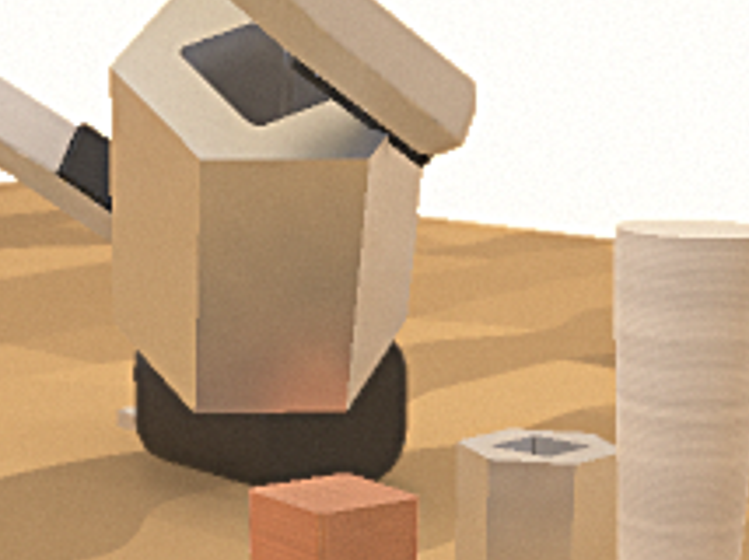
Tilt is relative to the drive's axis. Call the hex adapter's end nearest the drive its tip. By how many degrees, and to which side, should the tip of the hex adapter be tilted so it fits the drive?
2.6° to the right
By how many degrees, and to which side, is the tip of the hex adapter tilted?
2.6° to the left
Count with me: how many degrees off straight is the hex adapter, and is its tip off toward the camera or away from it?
34.2 degrees, away from the camera.
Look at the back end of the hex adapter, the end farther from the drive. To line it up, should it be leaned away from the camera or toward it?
Away
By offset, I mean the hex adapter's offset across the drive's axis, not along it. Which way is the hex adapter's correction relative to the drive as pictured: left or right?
Right
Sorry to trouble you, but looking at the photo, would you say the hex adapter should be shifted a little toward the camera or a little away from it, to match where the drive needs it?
toward
